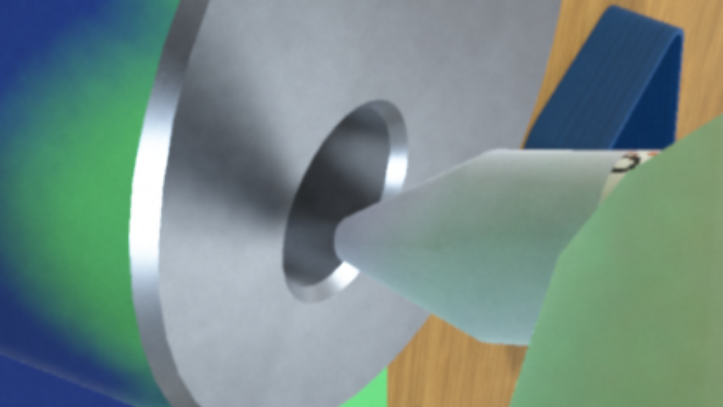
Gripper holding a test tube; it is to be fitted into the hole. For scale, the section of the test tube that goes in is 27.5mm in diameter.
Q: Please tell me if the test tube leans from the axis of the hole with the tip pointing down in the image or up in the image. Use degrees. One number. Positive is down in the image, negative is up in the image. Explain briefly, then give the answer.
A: Tip at x=349, y=240
30 mm back along its center line: x=531, y=247
If it were straight, that would be at x=535, y=309
The difference has a component of 56.7 px up in the image
At about 7.02 px/mm, that's 56.7 / 7.02 = 8.1 mm
Its tail end leans asin(8.1 / 30) = 16° that way, so its tip points down in the image
So: +16

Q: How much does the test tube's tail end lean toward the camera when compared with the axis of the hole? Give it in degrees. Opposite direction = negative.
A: +15

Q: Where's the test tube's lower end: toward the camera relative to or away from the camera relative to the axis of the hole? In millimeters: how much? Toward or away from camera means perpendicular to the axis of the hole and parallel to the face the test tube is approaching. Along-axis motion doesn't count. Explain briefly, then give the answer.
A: Tip at x=349, y=240, hole at x=349, y=201
Gap along the axis ≈ 5.2 mm
Pushed straight in, it lands at x=317, y=228
Its miss has a component of 18.7 px toward the camera
Scale that way ≈ 3.0 px/mm
Offset = 18.7 / 3.0 = 6.2 mm
So: toward, 6.2 mm
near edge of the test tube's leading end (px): x=334, y=236
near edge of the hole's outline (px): x=307, y=184
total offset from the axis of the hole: 8.3 mm
